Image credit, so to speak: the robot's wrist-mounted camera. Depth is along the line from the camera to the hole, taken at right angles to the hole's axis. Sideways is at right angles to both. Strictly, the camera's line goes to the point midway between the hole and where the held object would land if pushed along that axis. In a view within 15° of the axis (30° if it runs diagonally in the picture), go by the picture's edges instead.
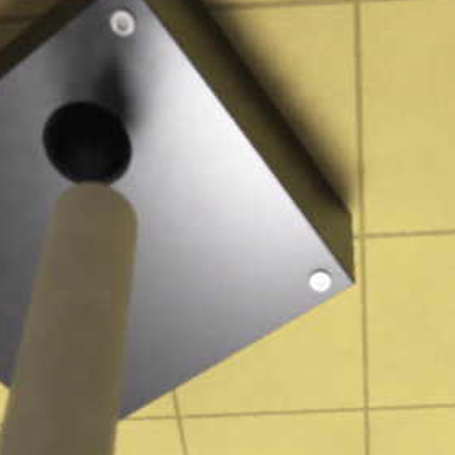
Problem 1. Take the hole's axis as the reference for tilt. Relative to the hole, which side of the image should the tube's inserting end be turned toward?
Right
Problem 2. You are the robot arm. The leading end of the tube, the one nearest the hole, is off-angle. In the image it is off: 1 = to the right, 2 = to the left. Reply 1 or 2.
2
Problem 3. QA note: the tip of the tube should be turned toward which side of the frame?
Right
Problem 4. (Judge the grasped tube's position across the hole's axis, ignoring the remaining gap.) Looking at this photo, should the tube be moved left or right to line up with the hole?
It should be moved left.
